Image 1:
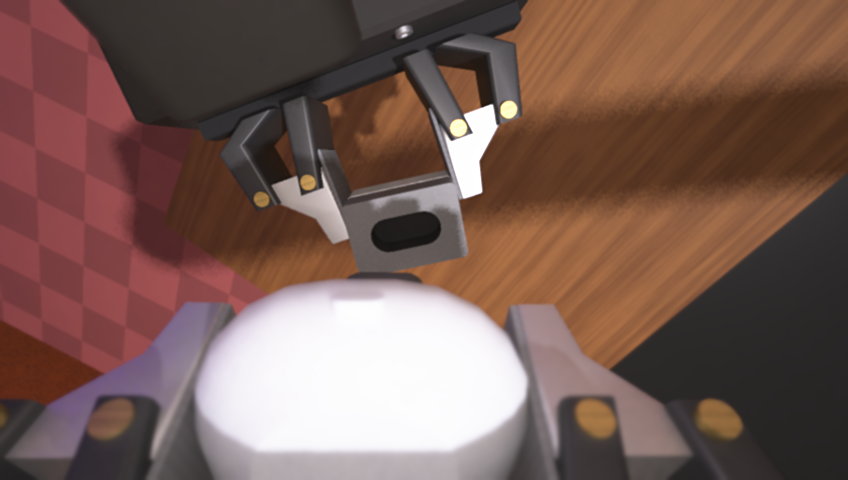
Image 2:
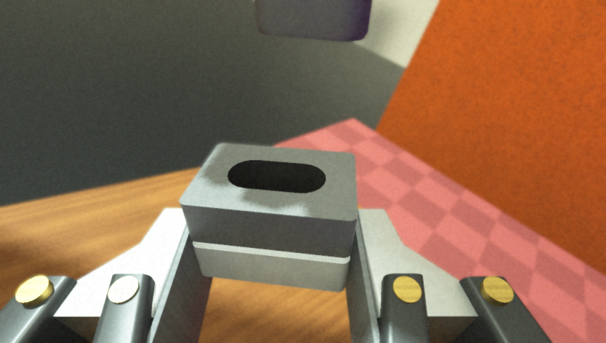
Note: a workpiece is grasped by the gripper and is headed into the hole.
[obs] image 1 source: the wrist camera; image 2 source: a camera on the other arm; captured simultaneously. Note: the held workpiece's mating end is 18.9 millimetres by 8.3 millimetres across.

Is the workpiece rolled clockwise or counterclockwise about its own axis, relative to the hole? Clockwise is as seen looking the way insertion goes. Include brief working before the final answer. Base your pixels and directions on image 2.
Across its tip, its midline runs from (262, 29) to (363, 38)
Matched to the hole, that would run from (258, 31) to (364, 35)
So it's rolled about 13° clockwise
Final answer: Clockwise

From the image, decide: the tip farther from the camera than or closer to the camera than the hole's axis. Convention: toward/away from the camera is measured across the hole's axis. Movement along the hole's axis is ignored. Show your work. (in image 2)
Image 2: tip at (310, 33), hole at (276, 175)
Image 1: tip at (383, 287), hole at (406, 232)
Let g be the gap along the axis, d the offset away from image 2's camera, and s the offset to the right in image 2
s ≈ 6.4 mm
In image 2 it looks 23.3 mm out along the axis: 0.8 g + 0.59 d - 0.04 s = 23.3
In image 1 it looks 13.2 mm out along the axis: 0.3 g + 0.87 d + 0.38 s = 13.2
Solving: g = 27.2 mm, d = 3.0 mm
Final answer: Farther

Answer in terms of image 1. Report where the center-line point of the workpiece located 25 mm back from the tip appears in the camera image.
(375, 348)

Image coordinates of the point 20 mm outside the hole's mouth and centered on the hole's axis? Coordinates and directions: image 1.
(405, 256)

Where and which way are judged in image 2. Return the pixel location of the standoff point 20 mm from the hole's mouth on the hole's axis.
(272, 81)

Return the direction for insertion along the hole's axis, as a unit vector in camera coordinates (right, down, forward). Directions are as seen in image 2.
[-0.01, 0.80, 0.59]

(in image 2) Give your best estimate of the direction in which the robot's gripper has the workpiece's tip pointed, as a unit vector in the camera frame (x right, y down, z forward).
[-0.01, 0.80, 0.59]

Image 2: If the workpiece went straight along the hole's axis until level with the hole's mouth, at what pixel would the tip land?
(306, 167)

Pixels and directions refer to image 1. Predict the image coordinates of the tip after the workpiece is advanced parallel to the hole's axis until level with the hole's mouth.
(389, 248)
